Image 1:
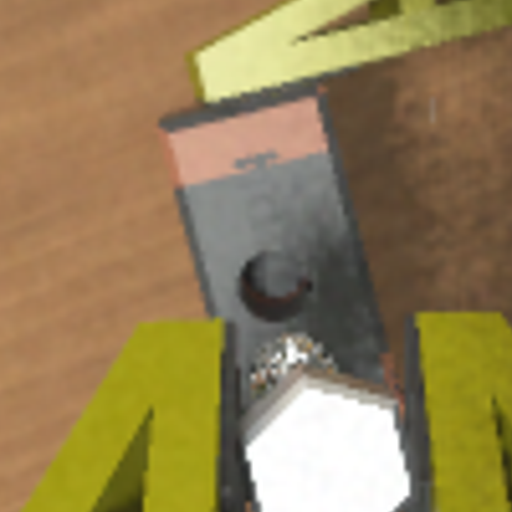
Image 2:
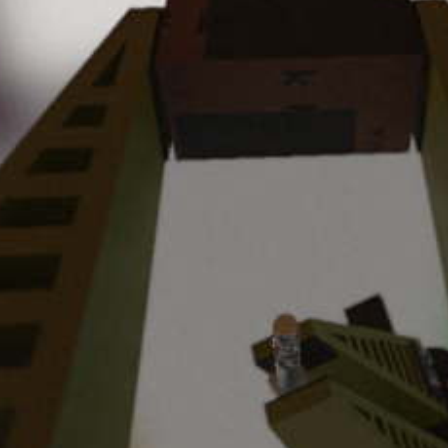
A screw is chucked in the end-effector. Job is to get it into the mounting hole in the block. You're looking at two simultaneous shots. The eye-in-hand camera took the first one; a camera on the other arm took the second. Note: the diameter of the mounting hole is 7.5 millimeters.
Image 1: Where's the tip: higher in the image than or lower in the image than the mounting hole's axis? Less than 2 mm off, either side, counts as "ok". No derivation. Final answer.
Higher
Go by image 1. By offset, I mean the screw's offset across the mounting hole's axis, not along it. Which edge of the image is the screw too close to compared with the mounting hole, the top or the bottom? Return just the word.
top
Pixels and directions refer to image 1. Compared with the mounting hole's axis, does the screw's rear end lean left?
No
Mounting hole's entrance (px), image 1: x=274, y=286
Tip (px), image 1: x=292, y=375
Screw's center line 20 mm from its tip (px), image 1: x=314, y=433
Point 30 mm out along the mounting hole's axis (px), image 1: x=277, y=333
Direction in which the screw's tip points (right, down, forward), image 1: [-0.12, -0.25, 0.96]
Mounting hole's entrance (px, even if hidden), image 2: x=291, y=116
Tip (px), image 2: x=285, y=324
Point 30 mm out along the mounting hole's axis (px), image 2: x=295, y=220
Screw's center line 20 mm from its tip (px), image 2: x=288, y=368
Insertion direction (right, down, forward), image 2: [-0.01, -0.71, -0.70]
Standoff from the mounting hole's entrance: 68 mm
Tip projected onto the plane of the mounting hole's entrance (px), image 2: x=274, y=123
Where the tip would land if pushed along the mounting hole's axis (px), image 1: x=282, y=254
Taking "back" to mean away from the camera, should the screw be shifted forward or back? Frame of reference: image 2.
back
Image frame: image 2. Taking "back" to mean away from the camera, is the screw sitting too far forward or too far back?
too far forward
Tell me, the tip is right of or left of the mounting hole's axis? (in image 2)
Left
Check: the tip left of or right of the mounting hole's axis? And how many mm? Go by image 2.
3 mm left
